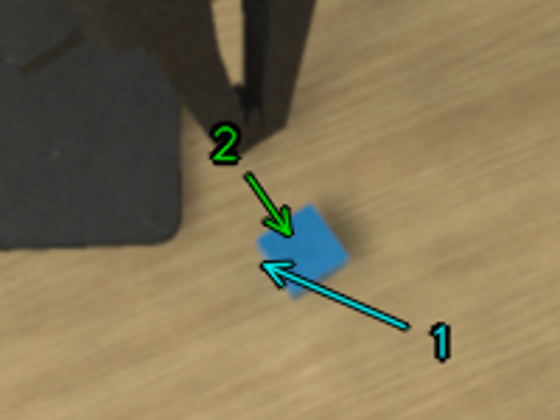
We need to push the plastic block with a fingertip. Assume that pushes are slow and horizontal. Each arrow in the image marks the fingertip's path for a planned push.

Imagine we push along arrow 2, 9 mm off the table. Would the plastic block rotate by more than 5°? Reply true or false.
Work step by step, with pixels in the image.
The push goes from (248, 176) to (288, 233).
In the image, it goes mostly down.
The center of mass is at (302, 253).
The push's line passes through the center of mass.
Pushing down, through the center of mass, slides it with almost no turn.
Answer: false
